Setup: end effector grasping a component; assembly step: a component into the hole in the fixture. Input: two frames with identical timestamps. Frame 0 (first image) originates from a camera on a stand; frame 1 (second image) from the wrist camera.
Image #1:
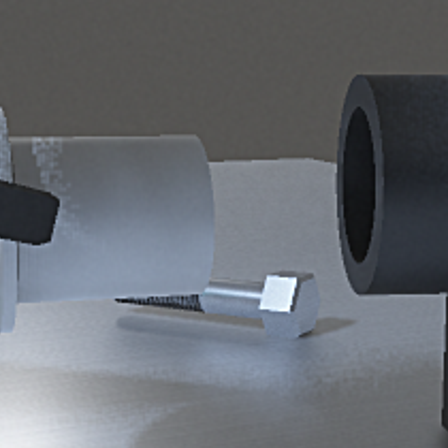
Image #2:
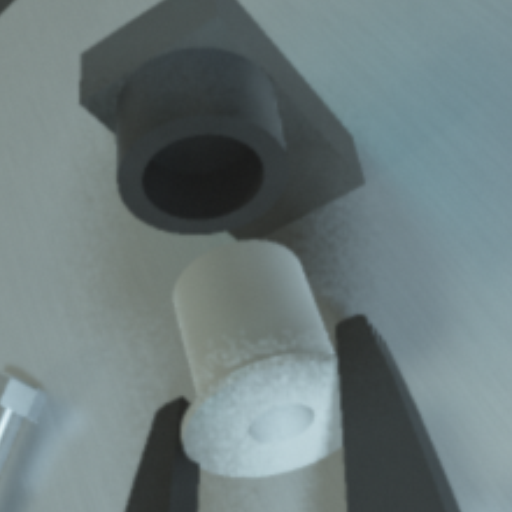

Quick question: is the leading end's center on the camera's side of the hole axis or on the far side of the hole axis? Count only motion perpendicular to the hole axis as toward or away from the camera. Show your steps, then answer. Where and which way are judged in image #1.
Image #1: leading end at (195, 215), hole at (358, 185)
Image #2: leading end at (238, 287), hole at (203, 179)
Let g be the gap along the axis, d the offset away from image #1's camera, and s the offset downward in image #1
s ≈ 4.8 mm
In image #1 it looks 27.7 mm out along the axis: 0.98 g + 0.21 d = 27.7
In image #2 it looks 4.5 mm across the axis (right is positive): -0.78 d + 0.62 s = 4.5
Solving: g = 28.7 mm, d = -2.0 mm
Final answer: Camera's side
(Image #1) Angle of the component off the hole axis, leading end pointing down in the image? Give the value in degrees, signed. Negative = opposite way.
-1
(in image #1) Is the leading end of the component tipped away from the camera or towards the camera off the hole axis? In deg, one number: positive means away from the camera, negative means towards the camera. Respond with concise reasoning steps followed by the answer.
If it were straight, the component would be seen about 85° from end-on
It's seen about 77° from end-on
Its back end leans 85 - 77 = 8° towards the camera, so its leading end points away from the camera
Final answer: 8
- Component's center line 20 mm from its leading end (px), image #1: (78, 219)
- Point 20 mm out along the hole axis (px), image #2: (211, 248)
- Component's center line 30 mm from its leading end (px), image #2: (276, 406)
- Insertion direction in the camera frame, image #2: [-0.21, -0.78, 0.59]
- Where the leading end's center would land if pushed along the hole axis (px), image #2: (224, 184)
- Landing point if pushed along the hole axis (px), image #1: (360, 213)
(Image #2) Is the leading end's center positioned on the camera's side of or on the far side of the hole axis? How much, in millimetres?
Far side, 2.7 mm
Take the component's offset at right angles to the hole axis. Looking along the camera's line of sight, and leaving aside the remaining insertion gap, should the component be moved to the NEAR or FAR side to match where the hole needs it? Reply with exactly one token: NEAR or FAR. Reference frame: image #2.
NEAR
